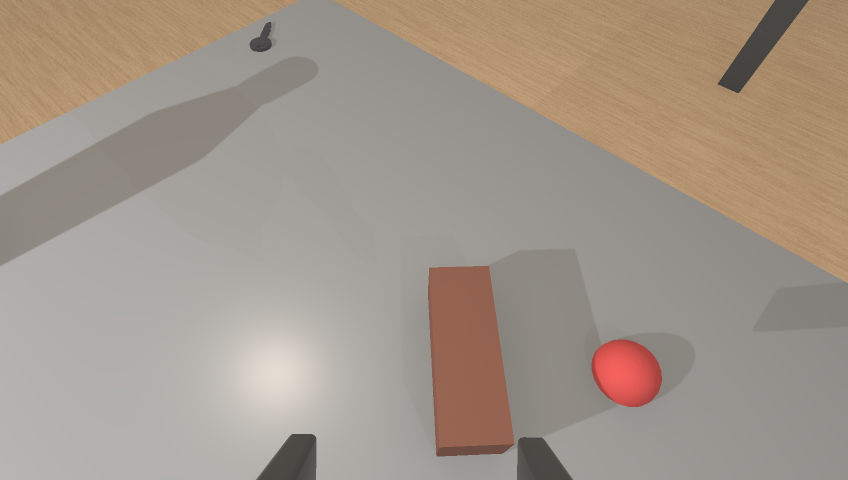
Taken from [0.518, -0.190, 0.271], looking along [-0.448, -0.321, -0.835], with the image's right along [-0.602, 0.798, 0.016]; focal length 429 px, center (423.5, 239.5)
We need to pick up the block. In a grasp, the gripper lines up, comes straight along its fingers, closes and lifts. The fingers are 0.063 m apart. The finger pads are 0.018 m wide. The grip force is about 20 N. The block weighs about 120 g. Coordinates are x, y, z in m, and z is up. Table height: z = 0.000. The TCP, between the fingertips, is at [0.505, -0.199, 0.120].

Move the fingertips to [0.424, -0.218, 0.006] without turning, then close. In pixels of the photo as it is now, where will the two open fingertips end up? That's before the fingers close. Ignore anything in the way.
[421, 349] and [521, 351]

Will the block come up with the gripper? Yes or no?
Yes

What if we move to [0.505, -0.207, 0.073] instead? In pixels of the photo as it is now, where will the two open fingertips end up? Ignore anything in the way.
[324, 462] and [478, 465]

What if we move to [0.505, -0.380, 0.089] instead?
[73, 228] and [197, 231]

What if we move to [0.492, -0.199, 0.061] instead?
[362, 451] and [505, 454]

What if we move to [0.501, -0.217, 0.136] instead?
[271, 403] and [482, 406]
